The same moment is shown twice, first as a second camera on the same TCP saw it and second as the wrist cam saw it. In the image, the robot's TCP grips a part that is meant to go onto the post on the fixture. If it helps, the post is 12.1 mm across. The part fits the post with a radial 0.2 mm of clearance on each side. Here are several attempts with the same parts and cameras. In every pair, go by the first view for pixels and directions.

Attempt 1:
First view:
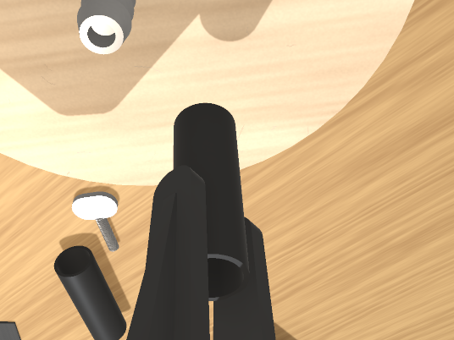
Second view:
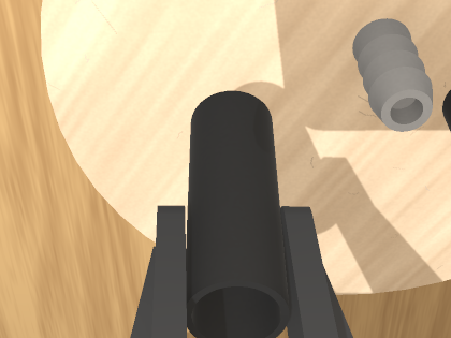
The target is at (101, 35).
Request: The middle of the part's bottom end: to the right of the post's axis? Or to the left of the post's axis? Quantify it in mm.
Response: Right, 25 mm

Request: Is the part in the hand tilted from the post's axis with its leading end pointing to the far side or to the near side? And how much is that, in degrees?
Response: Near side, 1°

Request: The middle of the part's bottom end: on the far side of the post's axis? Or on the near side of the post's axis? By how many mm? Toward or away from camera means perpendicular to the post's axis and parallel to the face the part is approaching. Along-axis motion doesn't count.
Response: Far side, 20 mm

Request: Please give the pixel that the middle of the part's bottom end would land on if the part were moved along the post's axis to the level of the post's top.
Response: (204, 122)

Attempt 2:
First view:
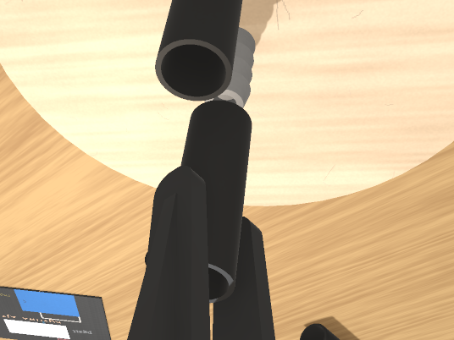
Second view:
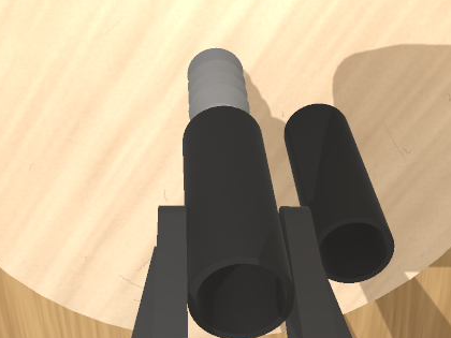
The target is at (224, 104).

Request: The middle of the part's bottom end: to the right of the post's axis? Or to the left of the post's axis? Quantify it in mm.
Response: 0 mm

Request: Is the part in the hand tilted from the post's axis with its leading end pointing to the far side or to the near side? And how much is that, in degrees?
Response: 0°

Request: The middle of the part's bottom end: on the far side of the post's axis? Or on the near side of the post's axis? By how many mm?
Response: 0 mm

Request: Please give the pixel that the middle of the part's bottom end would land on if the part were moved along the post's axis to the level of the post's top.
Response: (223, 104)

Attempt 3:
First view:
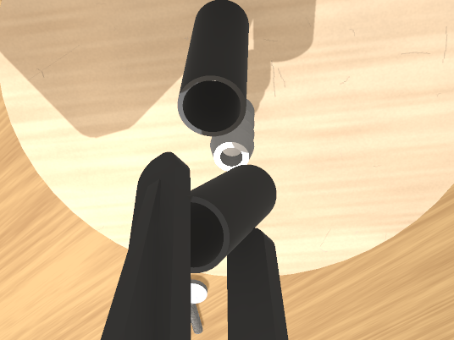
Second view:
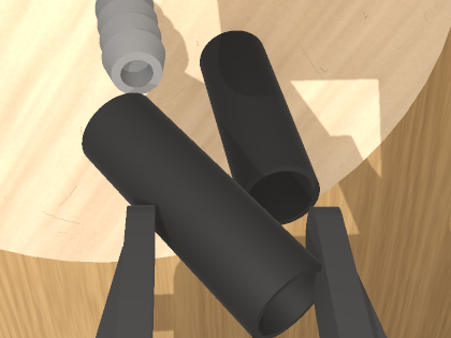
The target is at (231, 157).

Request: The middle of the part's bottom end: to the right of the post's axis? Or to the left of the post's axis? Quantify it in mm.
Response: Right, 5 mm

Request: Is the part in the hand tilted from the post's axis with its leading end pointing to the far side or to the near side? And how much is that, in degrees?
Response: Far side, 26°

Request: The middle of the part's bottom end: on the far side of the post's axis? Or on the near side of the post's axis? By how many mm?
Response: Far side, 2 mm

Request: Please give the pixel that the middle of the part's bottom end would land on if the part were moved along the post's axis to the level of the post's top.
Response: (248, 165)

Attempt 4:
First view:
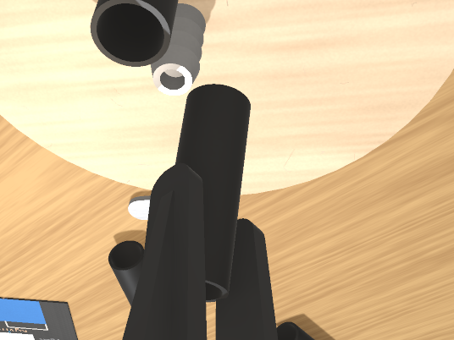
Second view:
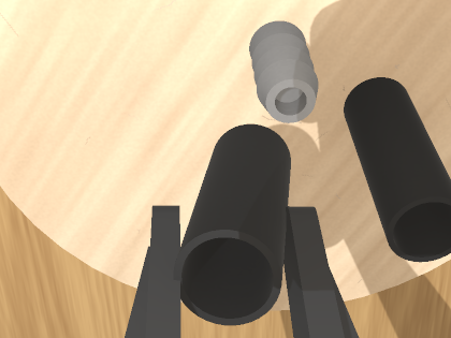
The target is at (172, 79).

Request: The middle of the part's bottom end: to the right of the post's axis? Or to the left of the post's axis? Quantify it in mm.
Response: Right, 11 mm

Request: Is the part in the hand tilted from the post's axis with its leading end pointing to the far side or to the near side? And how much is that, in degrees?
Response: Near side, 15°

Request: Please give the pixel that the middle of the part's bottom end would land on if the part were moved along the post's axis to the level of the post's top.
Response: (220, 82)

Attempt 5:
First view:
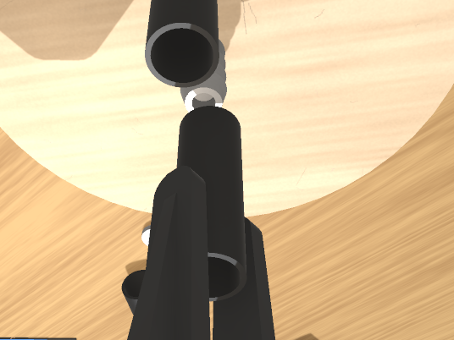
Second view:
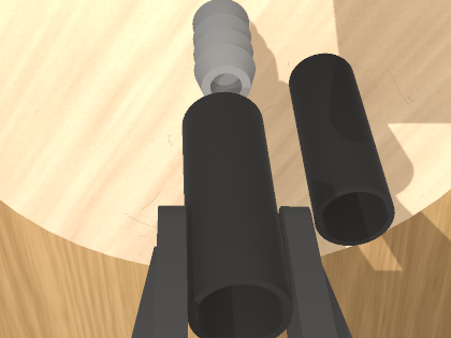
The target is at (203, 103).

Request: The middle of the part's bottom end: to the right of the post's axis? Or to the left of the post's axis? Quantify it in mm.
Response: Right, 2 mm

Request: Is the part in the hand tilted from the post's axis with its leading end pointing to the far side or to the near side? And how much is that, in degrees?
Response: 0°

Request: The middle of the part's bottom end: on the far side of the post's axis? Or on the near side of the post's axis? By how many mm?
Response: 0 mm

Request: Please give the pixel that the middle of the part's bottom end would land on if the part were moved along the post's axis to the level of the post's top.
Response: (209, 103)
